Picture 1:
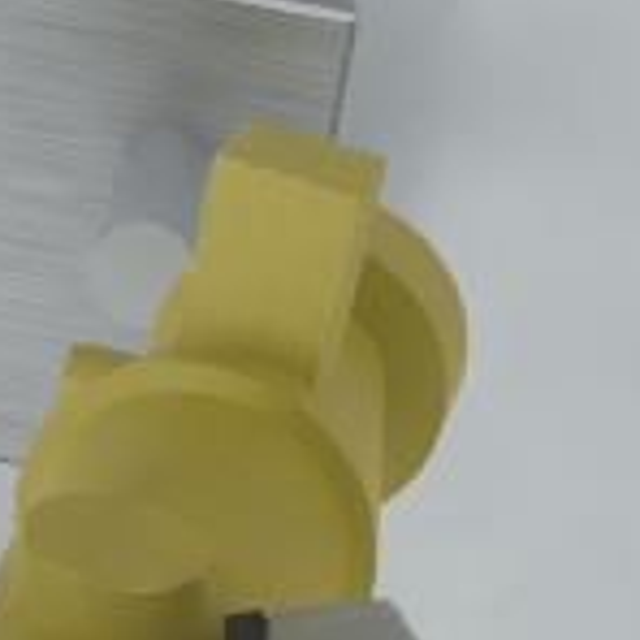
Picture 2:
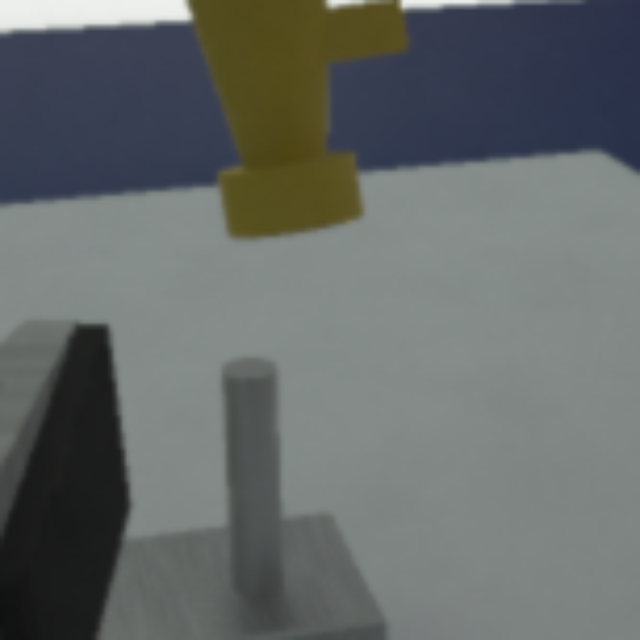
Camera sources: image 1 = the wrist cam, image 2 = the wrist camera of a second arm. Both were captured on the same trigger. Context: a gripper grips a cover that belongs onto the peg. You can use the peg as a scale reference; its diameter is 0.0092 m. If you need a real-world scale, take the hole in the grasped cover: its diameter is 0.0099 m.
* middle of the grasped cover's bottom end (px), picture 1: (324, 336)
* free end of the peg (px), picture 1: (142, 275)
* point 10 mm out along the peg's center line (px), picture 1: (136, 307)
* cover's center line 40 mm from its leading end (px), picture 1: (174, 569)
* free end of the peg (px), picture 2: (249, 368)
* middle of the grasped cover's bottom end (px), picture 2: (296, 226)
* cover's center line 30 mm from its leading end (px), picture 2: (263, 29)
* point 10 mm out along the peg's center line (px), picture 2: (247, 312)
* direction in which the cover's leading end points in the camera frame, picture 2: [0.15, 0.97, 0.20]
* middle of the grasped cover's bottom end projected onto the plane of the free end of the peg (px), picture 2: (300, 397)
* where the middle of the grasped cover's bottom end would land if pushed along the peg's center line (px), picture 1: (312, 239)
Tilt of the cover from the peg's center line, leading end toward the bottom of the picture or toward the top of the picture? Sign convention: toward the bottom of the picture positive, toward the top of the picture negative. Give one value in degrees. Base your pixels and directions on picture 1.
-3
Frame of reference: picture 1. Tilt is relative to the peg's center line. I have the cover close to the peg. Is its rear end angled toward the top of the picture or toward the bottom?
Bottom
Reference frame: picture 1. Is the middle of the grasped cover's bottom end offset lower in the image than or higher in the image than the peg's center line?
higher
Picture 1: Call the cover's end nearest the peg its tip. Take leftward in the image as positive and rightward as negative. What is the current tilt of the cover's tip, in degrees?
-14°
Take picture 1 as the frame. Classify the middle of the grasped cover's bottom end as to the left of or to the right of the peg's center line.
right
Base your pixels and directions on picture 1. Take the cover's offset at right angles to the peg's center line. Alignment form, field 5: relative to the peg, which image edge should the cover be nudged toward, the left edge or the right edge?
Left edge
